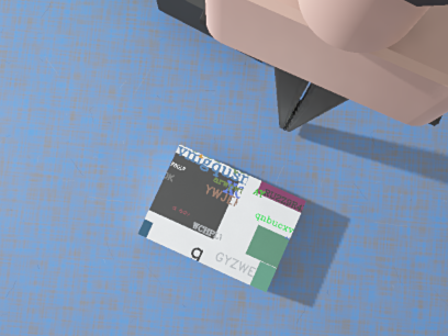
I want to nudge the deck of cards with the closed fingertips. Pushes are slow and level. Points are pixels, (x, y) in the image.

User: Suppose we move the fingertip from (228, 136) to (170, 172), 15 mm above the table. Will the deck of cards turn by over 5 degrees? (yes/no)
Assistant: yes
